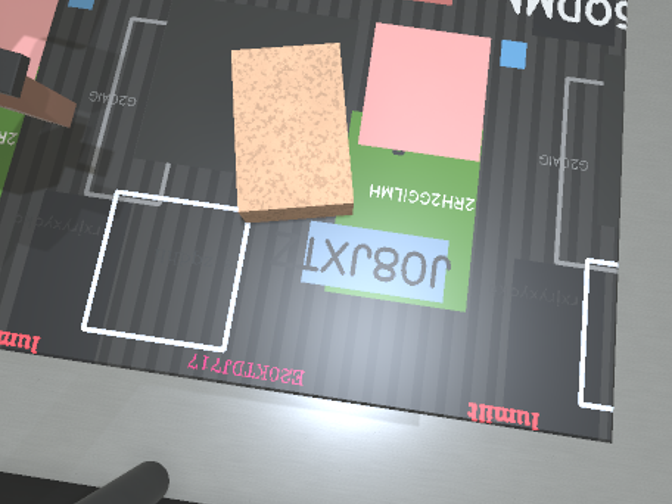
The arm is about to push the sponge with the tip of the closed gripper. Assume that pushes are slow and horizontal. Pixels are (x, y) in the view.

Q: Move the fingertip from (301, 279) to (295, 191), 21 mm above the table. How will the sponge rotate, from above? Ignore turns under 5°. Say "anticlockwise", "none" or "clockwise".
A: none
